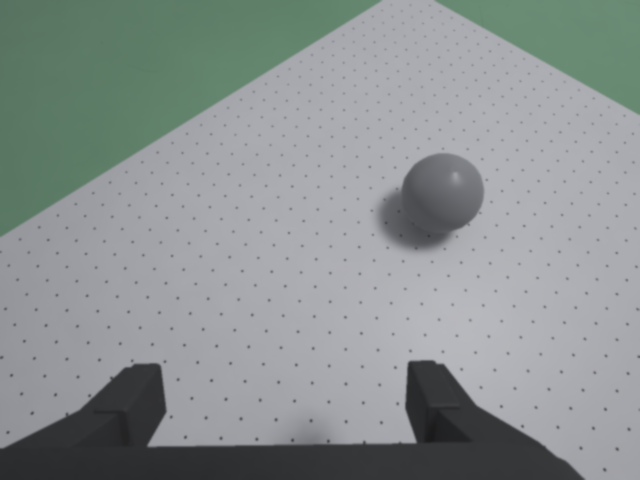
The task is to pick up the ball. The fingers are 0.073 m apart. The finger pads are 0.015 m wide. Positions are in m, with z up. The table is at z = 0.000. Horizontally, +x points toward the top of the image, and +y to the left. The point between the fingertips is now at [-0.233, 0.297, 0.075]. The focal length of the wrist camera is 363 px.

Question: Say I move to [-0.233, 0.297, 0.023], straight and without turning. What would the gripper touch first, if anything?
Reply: Nothing

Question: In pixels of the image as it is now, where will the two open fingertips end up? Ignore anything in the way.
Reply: [210, 397] and [380, 395]

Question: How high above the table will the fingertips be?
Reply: 0.023 m
